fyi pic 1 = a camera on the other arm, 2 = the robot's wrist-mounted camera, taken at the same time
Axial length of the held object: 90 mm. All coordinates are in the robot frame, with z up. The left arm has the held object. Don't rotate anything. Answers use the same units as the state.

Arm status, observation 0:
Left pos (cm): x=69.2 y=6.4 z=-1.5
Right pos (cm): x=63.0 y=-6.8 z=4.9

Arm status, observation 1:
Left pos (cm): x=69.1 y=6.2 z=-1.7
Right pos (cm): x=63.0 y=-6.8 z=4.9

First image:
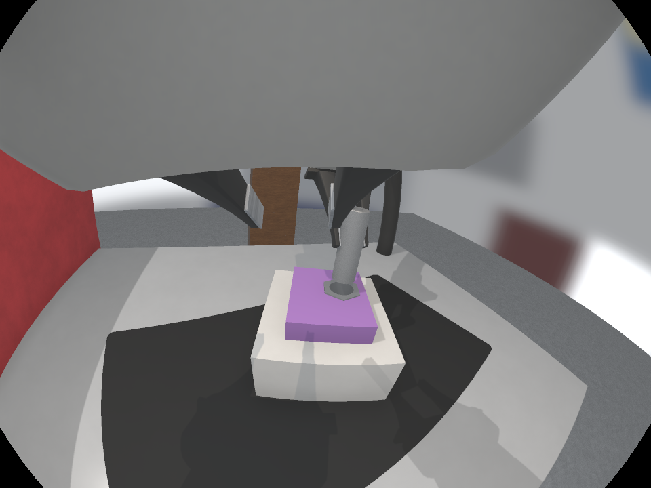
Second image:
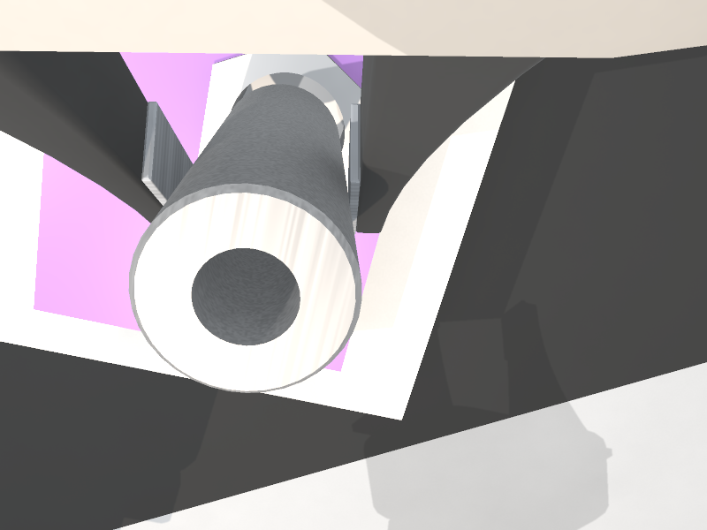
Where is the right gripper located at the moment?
x=63.0 y=-6.8 z=4.9
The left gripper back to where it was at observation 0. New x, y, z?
x=69.2 y=6.4 z=-1.5
